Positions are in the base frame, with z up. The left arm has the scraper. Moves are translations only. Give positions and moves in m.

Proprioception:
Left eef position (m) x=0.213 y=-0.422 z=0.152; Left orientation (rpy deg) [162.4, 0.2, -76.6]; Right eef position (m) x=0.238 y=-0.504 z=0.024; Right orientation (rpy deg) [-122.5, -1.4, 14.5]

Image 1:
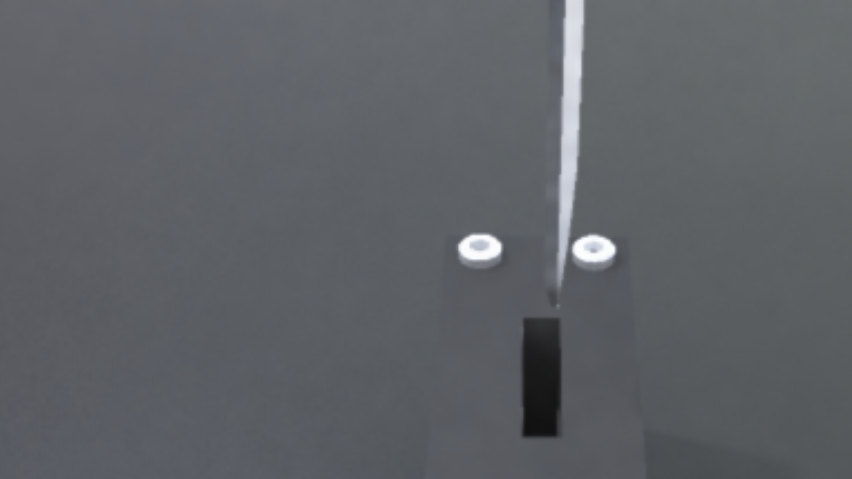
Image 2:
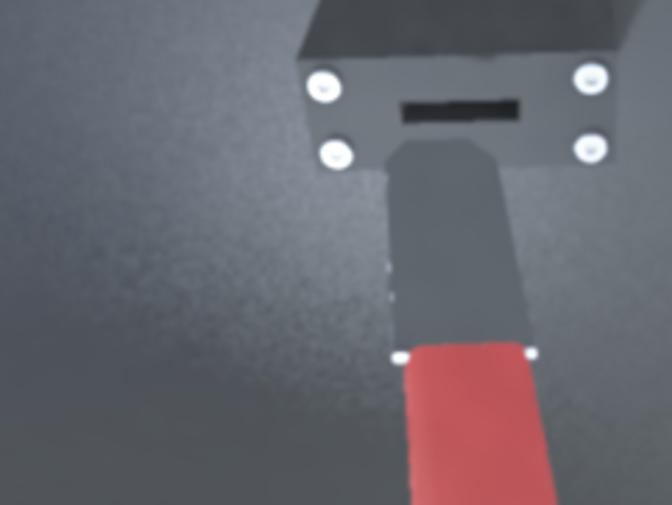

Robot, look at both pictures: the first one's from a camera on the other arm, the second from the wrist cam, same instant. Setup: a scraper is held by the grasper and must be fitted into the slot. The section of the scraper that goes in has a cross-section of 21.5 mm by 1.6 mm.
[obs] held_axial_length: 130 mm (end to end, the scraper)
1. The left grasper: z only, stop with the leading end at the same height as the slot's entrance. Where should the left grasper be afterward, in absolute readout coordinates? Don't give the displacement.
x=0.213 y=-0.422 z=0.138
